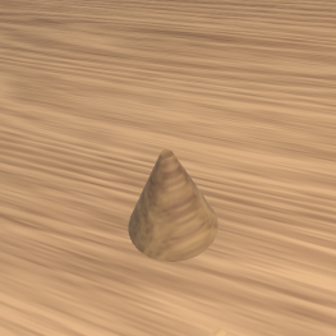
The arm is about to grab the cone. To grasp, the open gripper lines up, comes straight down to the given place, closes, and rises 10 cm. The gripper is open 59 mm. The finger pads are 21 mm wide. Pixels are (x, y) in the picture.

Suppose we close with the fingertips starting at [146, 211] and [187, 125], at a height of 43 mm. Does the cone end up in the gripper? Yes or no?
Yes
